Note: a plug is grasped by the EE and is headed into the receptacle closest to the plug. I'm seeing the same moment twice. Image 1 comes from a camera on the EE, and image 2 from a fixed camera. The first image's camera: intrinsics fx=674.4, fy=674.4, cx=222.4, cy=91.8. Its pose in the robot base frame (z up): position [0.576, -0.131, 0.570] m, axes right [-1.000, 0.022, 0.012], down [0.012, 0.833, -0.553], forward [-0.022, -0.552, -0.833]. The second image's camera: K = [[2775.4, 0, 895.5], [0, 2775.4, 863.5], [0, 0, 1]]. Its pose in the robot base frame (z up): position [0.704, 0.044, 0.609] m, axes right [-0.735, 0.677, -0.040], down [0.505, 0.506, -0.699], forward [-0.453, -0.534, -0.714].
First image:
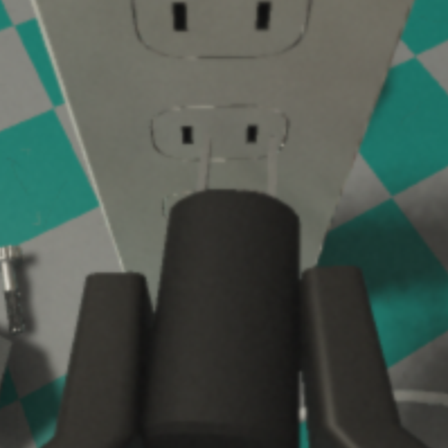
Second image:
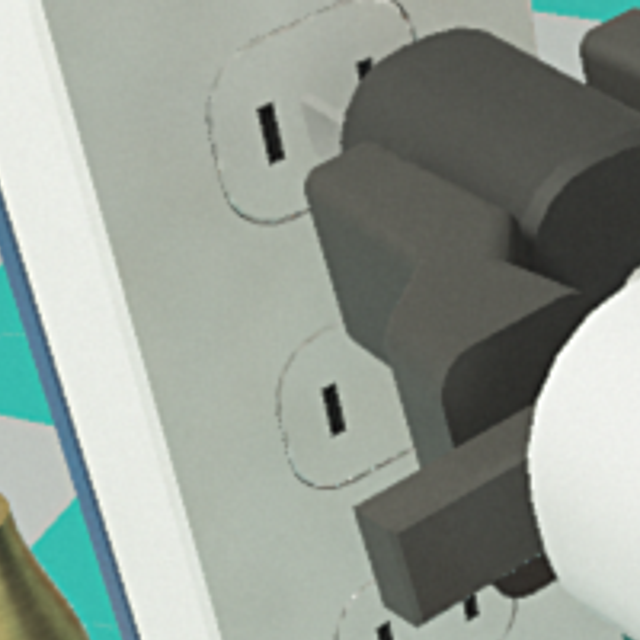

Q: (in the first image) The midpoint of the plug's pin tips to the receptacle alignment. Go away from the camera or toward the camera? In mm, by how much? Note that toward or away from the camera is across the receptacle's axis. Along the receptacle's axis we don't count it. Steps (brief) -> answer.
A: The first image: tip at [240, 143], receptacle at [219, 134]
The second image: tip at [362, 99], receptacle at [320, 110]
Let g be the gap along the axis, d the offset away from the first image's camera, and s the offset to the right in the first image
s ≈ 3.9 mm
In the first image it looks 1.8 mm out along the axis: 0.87 g + 0.5 d - 0.01 s = 1.8
In the second image it looks -3.4 mm across the axis (down is positive): 0.62 d - 0.79 s = -3.4
Solving: g = 2.4 mm, d = -0.5 mm
Answer: away, 0.5 mm

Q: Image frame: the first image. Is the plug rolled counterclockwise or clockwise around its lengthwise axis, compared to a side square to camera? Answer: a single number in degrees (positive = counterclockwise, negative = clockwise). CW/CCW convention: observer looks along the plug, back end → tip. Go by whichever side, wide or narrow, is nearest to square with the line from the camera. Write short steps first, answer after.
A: Across its tip, its midline runs from [203, 141] to [276, 145]
Square to the camera, that would run from [203, 140] to [276, 146]
So it's rolled about 2° counterclockwise
Answer: 2

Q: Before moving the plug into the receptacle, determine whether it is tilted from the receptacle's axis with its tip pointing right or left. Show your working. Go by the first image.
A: Tip at [240, 143]
50 mm back along its center line: [220, 419]
If it were straight, that would be at [251, 428]
The difference has a component of 30.9 px left
At about 6.68 px/mm, that's 30.9 / 6.68 = 4.6 mm
Its back end leans asin(4.6 / 50) = 5° that way, so its tip points right
Answer: right

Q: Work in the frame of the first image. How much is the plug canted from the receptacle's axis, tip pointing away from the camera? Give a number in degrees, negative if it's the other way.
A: 7

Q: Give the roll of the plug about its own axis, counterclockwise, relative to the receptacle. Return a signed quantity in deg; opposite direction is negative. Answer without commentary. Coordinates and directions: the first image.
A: 1

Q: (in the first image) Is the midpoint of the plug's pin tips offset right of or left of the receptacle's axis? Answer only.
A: right

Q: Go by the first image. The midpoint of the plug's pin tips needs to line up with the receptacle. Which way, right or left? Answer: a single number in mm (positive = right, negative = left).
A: -3.9
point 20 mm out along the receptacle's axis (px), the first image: [221, 231]
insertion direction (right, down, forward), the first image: [-0.02, -0.83, 0.55]
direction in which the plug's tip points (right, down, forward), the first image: [0.07, -0.76, 0.65]
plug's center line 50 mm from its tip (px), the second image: [606, 247]
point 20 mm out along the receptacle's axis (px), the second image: [430, 180]
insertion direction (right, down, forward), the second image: [-0.68, -0.51, 0.53]
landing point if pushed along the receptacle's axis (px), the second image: [349, 91]
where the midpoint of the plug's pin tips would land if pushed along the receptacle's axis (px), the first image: [239, 132]

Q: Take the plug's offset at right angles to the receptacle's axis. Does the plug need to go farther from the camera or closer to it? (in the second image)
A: Closer to the camera, by 2.1 mm.

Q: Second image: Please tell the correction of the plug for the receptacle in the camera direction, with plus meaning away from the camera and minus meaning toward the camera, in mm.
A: -2.1 mm
